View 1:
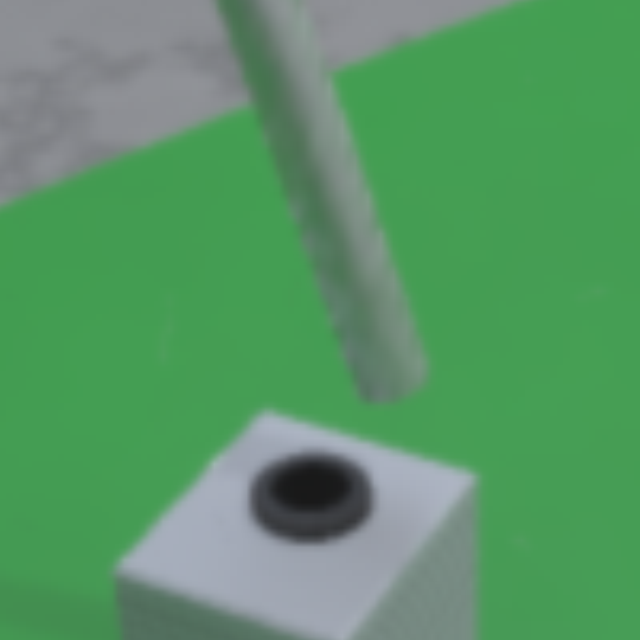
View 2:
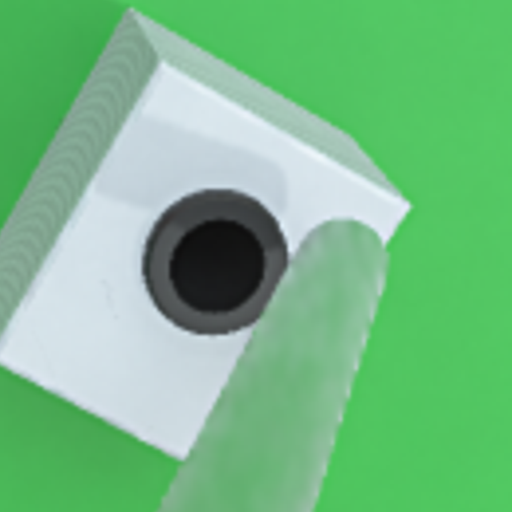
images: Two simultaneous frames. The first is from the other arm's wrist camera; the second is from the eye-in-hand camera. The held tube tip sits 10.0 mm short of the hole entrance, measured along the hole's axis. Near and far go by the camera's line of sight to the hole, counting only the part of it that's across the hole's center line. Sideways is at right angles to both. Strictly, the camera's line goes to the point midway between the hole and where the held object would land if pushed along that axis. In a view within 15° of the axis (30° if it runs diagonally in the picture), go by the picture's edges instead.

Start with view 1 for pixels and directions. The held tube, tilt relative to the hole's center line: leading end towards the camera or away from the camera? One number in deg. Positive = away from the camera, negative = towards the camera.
-4
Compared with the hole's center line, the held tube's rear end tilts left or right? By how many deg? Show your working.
Leading end at [393, 381]
30 mm back along its center line: [294, 101]
If it were straight, that would be at [385, 98]
The difference has a component of 90.2 px left
At about 11.57 px/mm, that's 90.2 / 11.57 = 7.8 mm
Its rear end leans asin(7.8 / 30) = 15° that way, so its leading end points right
Answer: Left, 15 degrees
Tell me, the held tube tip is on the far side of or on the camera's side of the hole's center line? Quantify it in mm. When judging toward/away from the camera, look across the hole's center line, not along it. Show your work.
View 1: leading end at [393, 381], hole at [310, 487]
View 2: leading end at [341, 264], hole at [217, 267]
Let g be the gap along the axis, d the offset away from view 1's camera, and s the offset to the right in view 1
s ≈ 8.2 mm
In view 1 it looks 9.4 mm out along the axis: 0.79 g + 0.62 d - 0.02 s = 9.4
In view 2 it looks 4.3 mm out along the axis: 0.29 g - 0.85 d + 0.44 s = 4.3
Solving: g = 10.1 mm, d = 2.6 mm
Answer: Far side, 2.6 mm
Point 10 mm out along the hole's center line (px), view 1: [305, 402]
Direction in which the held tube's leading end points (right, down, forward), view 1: [0.30, 0.78, 0.54]
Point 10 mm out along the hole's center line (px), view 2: [234, 301]
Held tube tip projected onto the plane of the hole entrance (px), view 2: [319, 232]
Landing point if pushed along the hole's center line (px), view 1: [395, 466]
